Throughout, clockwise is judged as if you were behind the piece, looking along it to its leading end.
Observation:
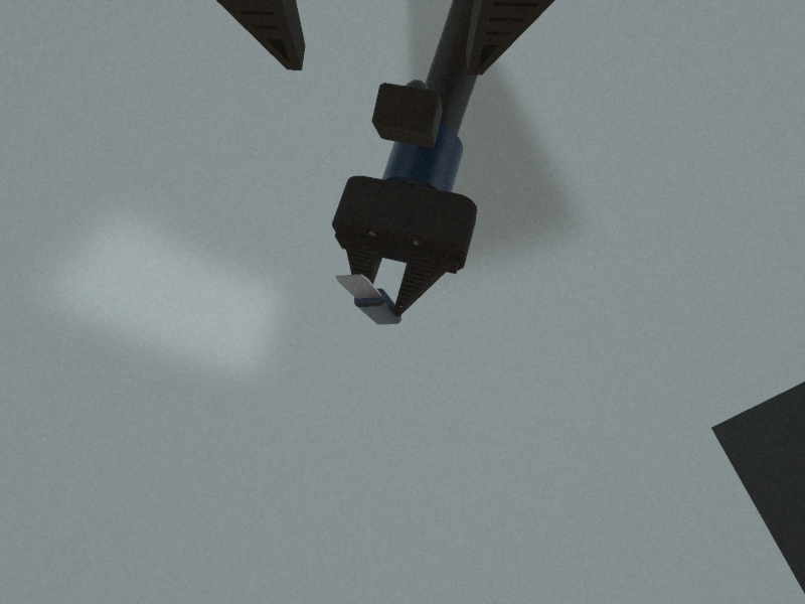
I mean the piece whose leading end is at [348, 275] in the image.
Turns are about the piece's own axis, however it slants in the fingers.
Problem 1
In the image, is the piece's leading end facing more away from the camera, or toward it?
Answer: Toward
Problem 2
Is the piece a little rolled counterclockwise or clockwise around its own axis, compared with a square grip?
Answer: Clockwise
